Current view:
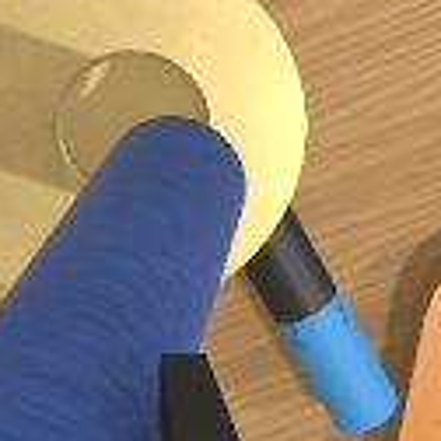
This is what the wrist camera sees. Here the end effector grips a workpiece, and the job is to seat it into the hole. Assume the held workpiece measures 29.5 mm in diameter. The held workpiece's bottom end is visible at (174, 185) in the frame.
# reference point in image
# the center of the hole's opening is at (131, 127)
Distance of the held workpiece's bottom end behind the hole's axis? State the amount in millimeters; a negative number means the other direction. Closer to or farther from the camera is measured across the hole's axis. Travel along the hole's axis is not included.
+9.6

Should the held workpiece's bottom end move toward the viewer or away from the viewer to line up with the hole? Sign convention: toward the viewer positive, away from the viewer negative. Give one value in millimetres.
+9.6

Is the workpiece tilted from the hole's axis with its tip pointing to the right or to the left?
Right

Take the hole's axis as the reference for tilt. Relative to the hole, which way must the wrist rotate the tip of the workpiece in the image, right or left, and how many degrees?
Left, 14 degrees
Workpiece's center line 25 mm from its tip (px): (151, 229)
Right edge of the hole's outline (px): (199, 112)
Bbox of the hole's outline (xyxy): [61, 59, 201, 194]
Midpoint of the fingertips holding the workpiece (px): (30, 440)
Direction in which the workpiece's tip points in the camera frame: [0.24, -0.27, 0.93]

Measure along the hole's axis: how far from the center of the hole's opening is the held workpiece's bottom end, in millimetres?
Can't tell exactly from this far: about 0 to 21 mm. A closer look would help.
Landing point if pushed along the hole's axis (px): (168, 163)
